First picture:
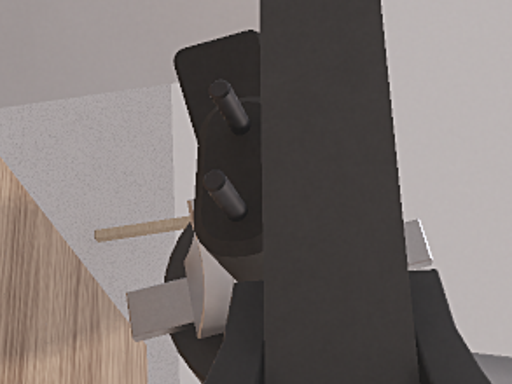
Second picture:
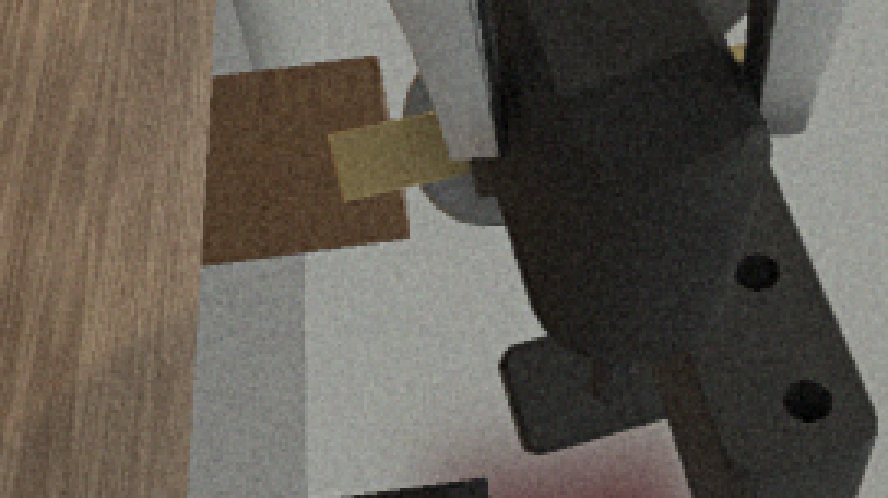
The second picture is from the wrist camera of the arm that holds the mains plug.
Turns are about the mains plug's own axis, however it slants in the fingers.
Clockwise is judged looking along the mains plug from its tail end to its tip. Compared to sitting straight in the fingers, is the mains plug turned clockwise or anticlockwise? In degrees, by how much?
14° anticlockwise
